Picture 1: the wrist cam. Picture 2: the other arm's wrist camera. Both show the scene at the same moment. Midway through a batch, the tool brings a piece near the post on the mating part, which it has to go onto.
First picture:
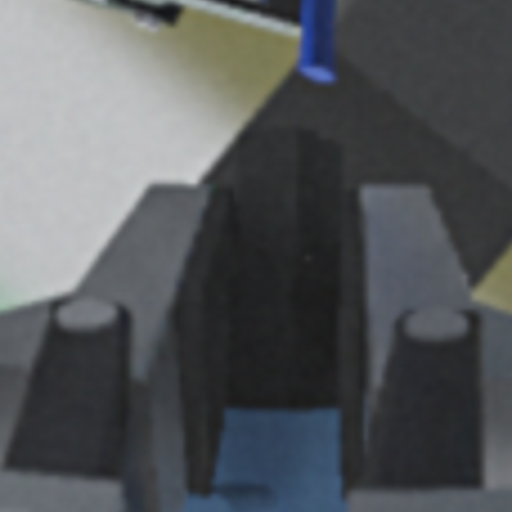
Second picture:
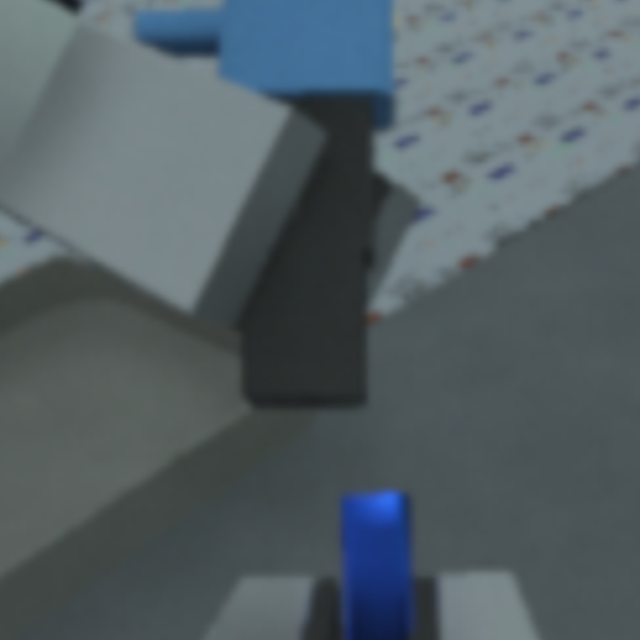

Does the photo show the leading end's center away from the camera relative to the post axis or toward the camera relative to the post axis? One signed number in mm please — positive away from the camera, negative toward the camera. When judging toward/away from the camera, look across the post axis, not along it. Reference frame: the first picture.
-5.9

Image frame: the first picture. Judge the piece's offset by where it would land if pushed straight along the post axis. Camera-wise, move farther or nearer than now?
Farther
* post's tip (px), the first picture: (317, 73)
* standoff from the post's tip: 9.3 mm
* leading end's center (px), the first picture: (291, 137)
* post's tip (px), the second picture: (375, 495)
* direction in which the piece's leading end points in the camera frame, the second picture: [0.05, 0.96, -0.28]
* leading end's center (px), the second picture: (306, 403)
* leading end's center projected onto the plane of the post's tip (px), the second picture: (308, 496)
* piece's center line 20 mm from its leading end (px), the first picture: (289, 312)

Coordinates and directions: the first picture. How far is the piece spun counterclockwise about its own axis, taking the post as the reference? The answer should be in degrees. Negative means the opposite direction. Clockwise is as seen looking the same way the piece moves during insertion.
1

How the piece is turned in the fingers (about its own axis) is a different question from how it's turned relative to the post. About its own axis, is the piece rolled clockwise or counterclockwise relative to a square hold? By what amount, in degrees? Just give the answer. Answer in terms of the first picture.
24° counterclockwise

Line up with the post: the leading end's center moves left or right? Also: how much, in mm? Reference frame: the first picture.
2.9 mm right
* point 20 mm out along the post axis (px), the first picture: (315, 236)
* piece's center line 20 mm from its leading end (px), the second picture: (306, 209)
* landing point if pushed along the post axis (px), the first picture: (293, 59)
